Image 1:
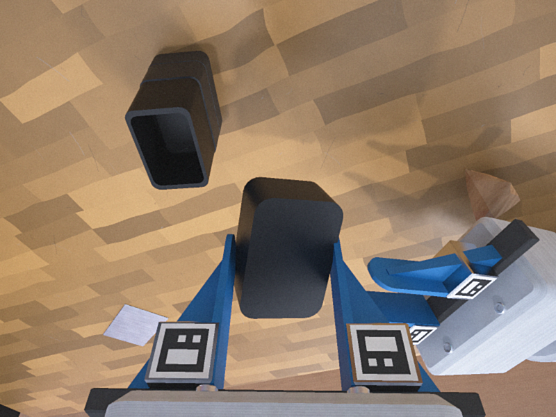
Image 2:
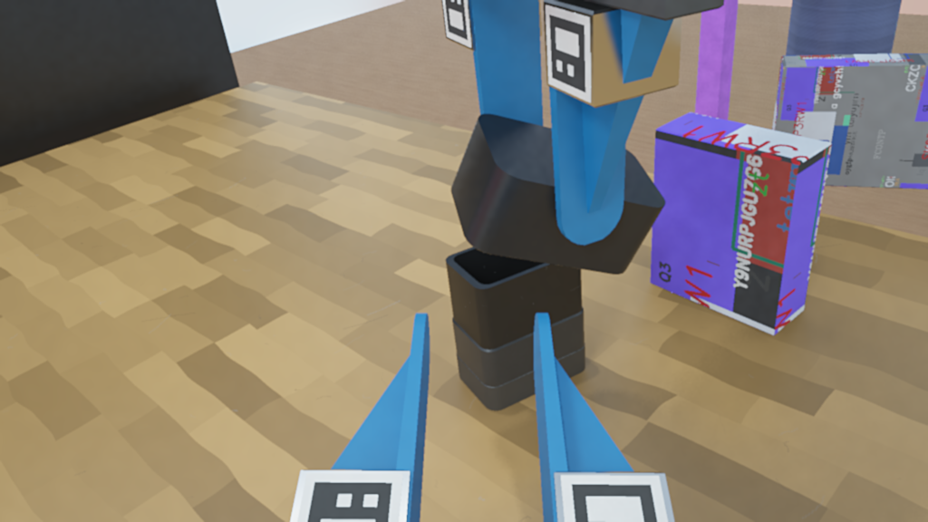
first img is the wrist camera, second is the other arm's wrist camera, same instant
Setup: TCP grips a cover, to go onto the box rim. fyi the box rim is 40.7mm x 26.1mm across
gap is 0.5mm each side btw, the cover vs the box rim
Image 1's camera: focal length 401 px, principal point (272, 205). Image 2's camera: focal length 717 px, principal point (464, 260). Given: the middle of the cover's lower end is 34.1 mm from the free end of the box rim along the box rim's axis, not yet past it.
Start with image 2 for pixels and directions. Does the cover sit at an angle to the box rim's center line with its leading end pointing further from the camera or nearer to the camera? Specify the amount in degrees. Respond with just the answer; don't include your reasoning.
Further, 5°
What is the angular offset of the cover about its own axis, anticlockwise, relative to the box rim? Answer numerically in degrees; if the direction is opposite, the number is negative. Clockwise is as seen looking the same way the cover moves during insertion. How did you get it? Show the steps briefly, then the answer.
Across its leading end, its midline runs from (456, 213) to (612, 242)
Matched to the box rim, that would run from (465, 230) to (601, 226)
So it's rolled about 17° clockwise
So: -17
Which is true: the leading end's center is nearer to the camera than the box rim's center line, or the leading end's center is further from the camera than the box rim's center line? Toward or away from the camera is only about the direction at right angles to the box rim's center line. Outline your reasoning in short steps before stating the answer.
Image 2: leading end at (537, 228), box rim at (512, 254)
Image 1: leading end at (275, 234), box rim at (169, 152)
Let g be the gap along the axis, d the offset away from image 2's camera, and s the offset to the right in image 2
s ≈ 7.7 mm
In image 2 it looks 6.1 mm out along the axis: 0.86 g + 0.51 d - 0.01 s = 6.1
In image 1 it looks 46.1 mm across the axis (right is positive): -1.0 d + 0.01 s = 46.1
Solving: g = 34.5 mm, d = -46.0 mm
So: Nearer
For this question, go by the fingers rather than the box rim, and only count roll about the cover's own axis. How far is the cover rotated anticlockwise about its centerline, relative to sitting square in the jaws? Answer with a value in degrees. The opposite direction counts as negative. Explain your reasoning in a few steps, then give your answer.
Across its leading end, its midline runs from (456, 213) to (612, 242)
Square in the fingers, that would run from (460, 222) to (606, 233)
So it's rolled about 10° clockwise
So: -10
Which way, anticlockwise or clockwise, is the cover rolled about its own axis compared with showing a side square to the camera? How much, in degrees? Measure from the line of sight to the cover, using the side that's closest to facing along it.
Anticlockwise, 29°
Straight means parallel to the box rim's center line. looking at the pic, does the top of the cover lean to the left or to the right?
right
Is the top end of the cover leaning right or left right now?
Right
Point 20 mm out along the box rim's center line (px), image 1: (158, 183)
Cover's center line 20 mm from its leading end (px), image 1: (290, 261)
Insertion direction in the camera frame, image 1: [0.02, -0.69, 0.72]
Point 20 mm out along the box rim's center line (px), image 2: (508, 200)
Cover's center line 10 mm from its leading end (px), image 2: (553, 196)
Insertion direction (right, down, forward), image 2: [0.10, 0.85, 0.51]
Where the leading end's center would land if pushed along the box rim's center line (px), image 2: (543, 335)
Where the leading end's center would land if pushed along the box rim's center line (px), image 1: (276, 176)
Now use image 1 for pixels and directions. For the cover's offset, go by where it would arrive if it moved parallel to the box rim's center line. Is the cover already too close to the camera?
No
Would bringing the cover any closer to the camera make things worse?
No
